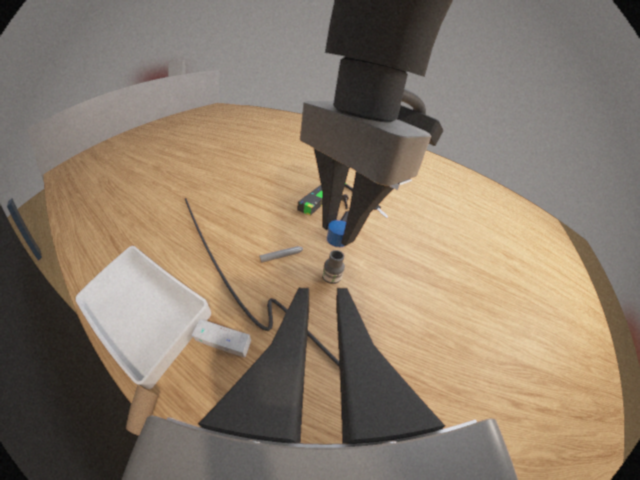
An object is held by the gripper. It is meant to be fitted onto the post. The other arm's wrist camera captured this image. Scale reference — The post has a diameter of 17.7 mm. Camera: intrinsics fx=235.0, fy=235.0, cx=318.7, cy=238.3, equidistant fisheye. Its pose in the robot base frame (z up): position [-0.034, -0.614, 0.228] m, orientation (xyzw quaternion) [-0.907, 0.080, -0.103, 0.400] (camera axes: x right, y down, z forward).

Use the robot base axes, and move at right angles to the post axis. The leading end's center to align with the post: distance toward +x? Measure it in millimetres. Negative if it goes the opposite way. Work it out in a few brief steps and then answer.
Move to the right ≈ 3.9 mm, along [0.90, -0.44, 0.00]
Move away from the viewer ≈ 1.0 mm, along [0.44, 0.90, 0.00]
x: 3.9 × 0.9 + 1.0 × 0.44 = 4.0 mm
Answer: 4.0
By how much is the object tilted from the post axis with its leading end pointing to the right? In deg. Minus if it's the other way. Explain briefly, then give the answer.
Leading end at (337, 240)
10 mm back along its center line: (338, 233)
If it were straight, that would be at (338, 233)
The difference has a component of 0.0 px to the right
At about 0.94 px/mm, that's 0.0 / 0.94 = 0.0 mm
Its upper end leans asin(0.0 / 10) = 0° that way
Answer: 0
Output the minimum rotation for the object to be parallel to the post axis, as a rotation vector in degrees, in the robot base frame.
[0, 0, 0]
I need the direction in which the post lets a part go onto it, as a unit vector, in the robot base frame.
[0.00, 0.00, -1.00]
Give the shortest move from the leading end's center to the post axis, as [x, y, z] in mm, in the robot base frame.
[3.9, -0.8, 0.0]
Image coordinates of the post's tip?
(337, 254)
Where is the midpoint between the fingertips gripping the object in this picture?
(337, 235)
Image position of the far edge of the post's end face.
(338, 249)
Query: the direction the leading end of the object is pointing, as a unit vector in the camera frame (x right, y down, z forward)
[-0.12, 0.74, 0.66]
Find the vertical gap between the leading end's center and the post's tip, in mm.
22.7 mm
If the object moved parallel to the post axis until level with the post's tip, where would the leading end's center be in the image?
(333, 254)
